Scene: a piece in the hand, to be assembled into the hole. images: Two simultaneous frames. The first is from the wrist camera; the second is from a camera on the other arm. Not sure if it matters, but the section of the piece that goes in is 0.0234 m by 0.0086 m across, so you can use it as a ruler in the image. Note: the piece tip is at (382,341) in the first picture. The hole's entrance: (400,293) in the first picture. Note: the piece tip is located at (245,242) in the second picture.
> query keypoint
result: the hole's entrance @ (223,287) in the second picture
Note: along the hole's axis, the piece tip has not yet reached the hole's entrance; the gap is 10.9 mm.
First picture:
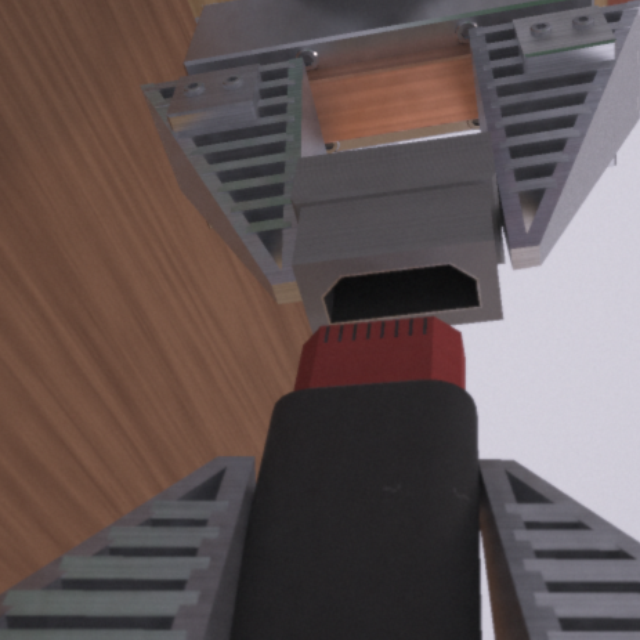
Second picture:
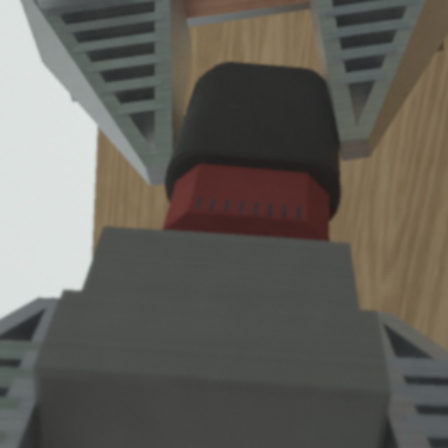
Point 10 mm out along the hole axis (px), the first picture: (399,337)
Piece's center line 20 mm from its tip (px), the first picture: (371,448)
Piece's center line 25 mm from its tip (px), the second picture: (256,160)
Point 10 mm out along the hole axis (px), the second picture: (227,246)
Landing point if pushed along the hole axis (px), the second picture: (242,287)
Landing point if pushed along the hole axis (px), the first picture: (384,293)
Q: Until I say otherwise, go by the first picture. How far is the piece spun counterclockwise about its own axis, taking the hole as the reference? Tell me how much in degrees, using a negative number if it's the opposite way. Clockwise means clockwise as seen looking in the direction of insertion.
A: 0
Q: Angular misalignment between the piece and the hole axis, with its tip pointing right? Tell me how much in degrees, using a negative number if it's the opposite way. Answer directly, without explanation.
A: 3
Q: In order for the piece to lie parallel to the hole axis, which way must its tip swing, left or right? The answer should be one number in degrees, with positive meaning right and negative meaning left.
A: -3
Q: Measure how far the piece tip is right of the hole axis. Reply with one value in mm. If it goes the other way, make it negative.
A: -2.5
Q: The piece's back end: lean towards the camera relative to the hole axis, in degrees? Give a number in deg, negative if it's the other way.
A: 1
